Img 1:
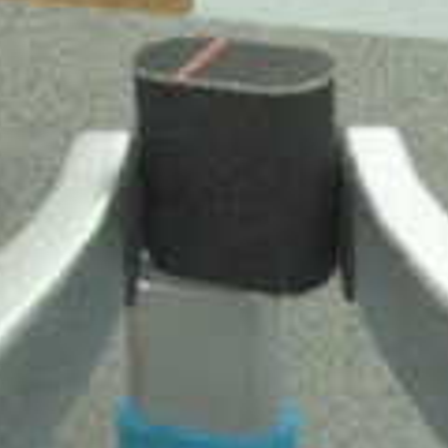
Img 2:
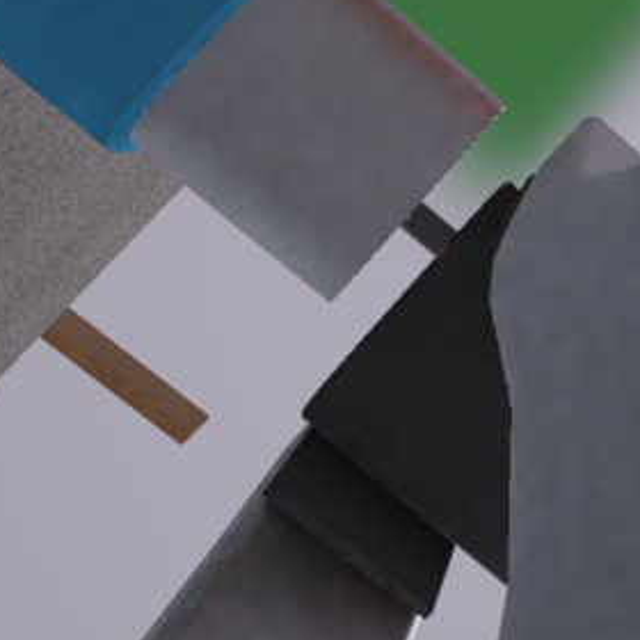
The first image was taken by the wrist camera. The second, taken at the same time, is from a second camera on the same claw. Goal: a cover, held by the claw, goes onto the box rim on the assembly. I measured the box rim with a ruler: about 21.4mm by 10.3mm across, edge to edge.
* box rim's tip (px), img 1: (202,274)
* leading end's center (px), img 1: (240,260)
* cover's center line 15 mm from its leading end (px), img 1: (236,151)
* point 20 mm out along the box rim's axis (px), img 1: (198,128)
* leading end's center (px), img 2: (407,294)
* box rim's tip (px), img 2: (419,203)
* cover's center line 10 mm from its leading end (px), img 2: (502,374)
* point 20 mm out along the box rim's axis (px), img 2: (601,357)
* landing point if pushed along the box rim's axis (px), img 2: (367,261)
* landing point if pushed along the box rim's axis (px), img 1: (241,289)

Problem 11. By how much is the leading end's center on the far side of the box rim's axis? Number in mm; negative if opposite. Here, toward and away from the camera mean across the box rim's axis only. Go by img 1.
-4

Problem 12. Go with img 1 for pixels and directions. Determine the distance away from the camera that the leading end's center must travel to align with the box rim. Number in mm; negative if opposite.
4

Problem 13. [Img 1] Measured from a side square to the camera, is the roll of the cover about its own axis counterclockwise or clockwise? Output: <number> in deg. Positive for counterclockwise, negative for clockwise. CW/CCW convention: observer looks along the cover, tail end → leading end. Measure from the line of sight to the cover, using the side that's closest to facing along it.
-23

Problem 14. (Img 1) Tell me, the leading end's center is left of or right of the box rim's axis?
right

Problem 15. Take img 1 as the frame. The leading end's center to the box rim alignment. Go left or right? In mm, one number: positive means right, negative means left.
-5

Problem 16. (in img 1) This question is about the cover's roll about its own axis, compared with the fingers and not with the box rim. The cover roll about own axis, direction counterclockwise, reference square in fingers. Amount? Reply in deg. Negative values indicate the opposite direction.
-23

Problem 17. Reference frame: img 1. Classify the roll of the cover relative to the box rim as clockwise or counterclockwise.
clockwise

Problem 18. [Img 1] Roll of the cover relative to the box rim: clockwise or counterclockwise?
clockwise

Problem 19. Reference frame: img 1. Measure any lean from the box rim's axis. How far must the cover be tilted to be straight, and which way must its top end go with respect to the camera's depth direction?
5 degrees, top end away from the camera

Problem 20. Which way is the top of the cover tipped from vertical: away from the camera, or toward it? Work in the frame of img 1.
toward

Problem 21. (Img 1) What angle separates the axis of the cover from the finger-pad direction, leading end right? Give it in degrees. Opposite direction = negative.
1

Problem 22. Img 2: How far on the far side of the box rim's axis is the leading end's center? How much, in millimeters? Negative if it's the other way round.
-2

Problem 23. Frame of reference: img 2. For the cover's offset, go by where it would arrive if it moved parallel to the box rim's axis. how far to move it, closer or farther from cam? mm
farther, 2 mm
